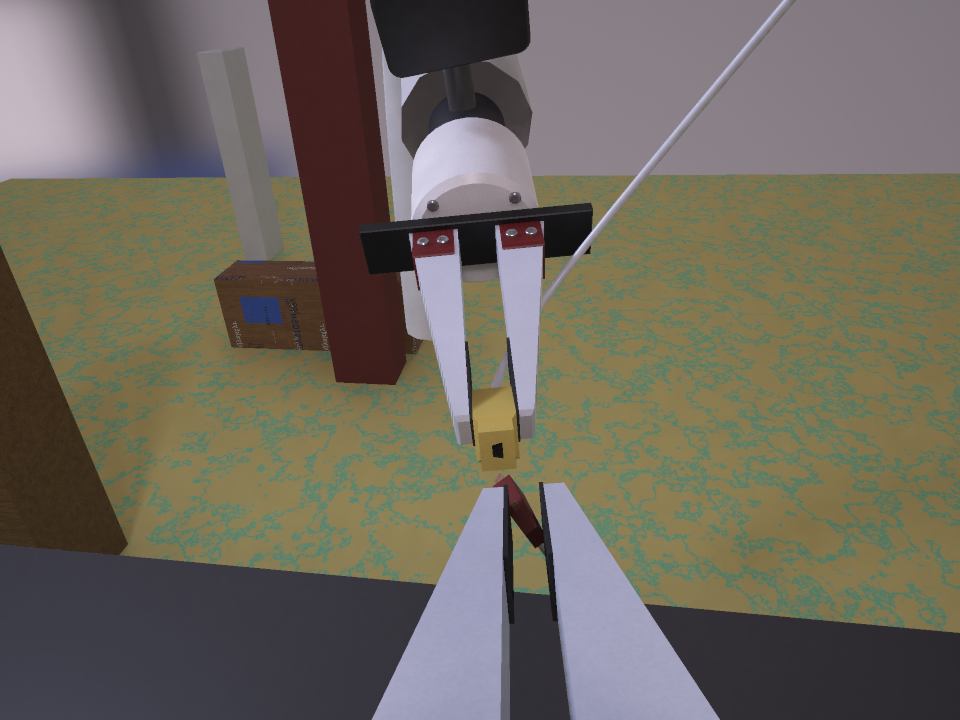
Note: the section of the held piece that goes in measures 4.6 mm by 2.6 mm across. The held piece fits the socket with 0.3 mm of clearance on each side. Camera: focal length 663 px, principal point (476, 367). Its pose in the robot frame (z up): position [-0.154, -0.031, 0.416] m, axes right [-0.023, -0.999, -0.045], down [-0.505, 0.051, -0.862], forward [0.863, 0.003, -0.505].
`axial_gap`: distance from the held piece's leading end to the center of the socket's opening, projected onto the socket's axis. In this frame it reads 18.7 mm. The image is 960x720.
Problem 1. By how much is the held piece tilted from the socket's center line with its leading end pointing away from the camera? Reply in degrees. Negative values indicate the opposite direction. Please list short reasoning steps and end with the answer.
Leading end at (500, 481)
30 mm back along its center line: (534, 534)
If it were straight, that would be at (506, 542)
The difference has a component of 3.7 px nearer to the camera
At about 3.86 px/mm, that's 3.7 / 3.86 = 1.0 mm
Its back end leans asin(1.0 / 30) = 2° that way, so its leading end points further from the camera
Answer: 2

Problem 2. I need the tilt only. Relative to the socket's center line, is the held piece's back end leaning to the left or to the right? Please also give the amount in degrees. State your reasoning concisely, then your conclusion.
Leading end at (500, 481)
30 mm back along its center line: (534, 534)
If it were straight, that would be at (506, 542)
The difference has a component of 28.2 px to the right
At about 4.41 px/mm, that's 28.2 / 4.41 = 6.4 mm
Its back end leans asin(6.4 / 30) = 12° that way, so its leading end points to the left
Answer: 12 deg right

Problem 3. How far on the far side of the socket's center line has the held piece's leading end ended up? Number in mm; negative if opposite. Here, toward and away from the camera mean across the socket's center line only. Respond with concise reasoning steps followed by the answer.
Leading end at (500, 481), socket at (497, 450)
Gap along the axis ≈ 18.7 mm
Pushed straight in, it lands at (497, 452)
Its miss has a component of 1.2 px further from the camera
Scale that way ≈ 3.09 px/mm
Offset = 1.2 / 3.09 = 0.4 mm
Answer: 0.4

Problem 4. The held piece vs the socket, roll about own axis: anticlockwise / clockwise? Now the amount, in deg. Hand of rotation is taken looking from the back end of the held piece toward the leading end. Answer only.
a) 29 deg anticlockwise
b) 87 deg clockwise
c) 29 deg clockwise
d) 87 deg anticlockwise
a

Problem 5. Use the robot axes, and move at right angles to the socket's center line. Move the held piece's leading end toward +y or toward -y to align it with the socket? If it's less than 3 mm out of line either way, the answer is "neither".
neither

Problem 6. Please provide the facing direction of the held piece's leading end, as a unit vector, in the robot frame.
[0.94, 0.21, -0.26]

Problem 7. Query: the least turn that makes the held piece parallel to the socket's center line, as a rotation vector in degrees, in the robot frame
[-3, -2, -12]

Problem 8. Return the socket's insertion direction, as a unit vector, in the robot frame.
[0.97, 0.00, -0.22]

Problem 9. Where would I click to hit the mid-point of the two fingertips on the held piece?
(525, 511)

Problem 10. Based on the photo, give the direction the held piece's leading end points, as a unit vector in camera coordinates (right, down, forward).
[-0.22, -0.24, 0.95]

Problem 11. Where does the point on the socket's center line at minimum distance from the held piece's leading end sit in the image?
(500, 479)
